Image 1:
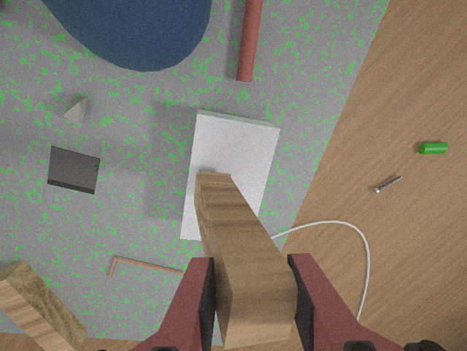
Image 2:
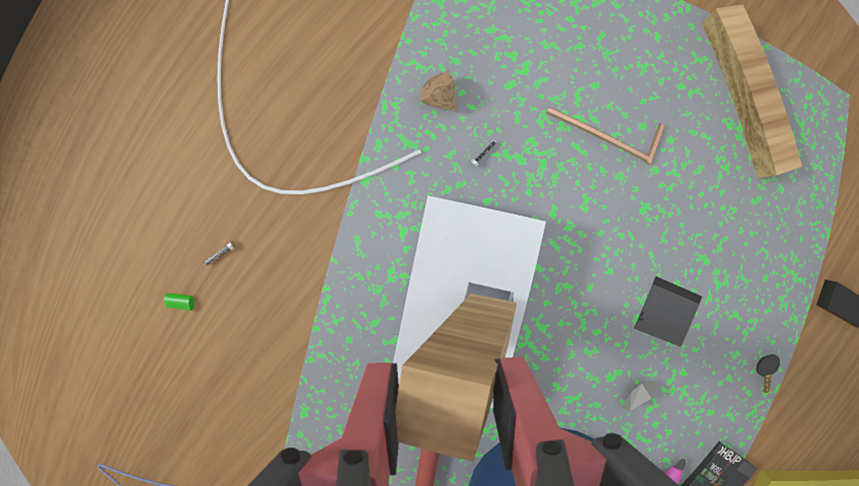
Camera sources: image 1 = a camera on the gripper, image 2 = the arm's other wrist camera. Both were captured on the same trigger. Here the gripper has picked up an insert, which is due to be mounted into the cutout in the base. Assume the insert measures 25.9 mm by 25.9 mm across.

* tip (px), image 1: (210, 187)
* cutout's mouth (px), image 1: (212, 186)
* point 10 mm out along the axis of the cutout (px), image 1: (213, 191)
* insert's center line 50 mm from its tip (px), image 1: (223, 219)
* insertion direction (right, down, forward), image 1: [-0.13, -0.36, 0.92]
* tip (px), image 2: (489, 320)
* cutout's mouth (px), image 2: (486, 310)
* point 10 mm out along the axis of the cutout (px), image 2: (486, 313)
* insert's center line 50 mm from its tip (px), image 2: (475, 347)
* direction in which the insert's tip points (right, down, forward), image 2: [0.26, -0.07, 0.96]
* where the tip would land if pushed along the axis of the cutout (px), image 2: (489, 316)
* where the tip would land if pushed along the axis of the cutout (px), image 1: (210, 182)

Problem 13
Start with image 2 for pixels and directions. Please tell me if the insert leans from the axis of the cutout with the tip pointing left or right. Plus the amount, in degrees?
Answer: right, 6.4°

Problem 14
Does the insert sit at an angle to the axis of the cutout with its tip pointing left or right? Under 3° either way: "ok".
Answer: right

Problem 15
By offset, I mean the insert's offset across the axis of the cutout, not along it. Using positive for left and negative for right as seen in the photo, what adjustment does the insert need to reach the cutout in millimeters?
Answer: +1.9 mm

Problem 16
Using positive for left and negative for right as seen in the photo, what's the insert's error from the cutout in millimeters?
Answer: -1.9 mm

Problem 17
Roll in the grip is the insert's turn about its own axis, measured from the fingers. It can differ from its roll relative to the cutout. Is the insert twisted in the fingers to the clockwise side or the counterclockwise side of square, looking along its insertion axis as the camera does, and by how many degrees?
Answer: the clockwise side, 11.2 degrees

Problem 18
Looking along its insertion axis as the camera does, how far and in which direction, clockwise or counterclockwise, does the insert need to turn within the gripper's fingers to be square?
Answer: It needs to turn 11.2° counterclockwise in the fingers.

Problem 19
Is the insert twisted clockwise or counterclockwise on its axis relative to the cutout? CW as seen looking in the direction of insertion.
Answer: counterclockwise

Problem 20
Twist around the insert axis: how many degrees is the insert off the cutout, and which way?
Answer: 3.1°, counterclockwise

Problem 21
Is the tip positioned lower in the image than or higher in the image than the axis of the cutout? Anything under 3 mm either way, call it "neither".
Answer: lower

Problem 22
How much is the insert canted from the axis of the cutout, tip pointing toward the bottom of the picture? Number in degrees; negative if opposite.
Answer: -0.5

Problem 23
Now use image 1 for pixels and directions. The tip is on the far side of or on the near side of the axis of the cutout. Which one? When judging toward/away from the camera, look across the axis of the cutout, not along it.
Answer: near side

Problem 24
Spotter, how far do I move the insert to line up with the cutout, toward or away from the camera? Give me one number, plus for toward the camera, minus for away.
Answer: -3.9 mm

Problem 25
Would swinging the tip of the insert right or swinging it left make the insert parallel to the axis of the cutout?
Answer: right
